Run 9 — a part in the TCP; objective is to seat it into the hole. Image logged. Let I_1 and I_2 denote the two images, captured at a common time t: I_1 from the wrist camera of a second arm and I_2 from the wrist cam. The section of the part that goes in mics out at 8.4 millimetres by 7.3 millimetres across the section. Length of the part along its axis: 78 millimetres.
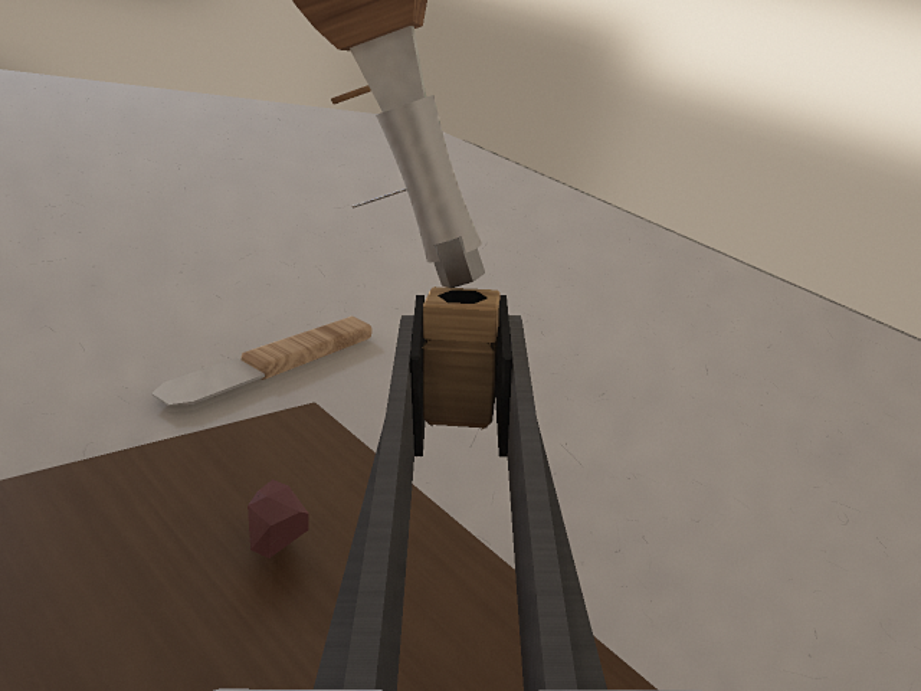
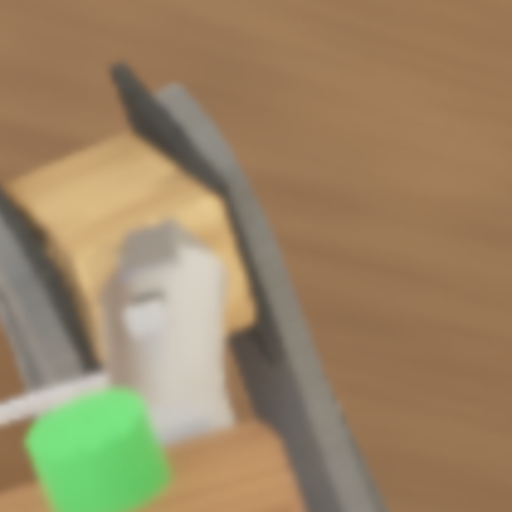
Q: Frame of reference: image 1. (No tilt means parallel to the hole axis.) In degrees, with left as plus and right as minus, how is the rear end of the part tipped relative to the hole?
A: +19.7°
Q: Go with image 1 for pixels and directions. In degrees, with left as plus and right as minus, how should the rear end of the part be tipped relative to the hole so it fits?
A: -19.7°
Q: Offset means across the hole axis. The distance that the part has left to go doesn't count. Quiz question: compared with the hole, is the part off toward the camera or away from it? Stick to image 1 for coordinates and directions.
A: Away from it
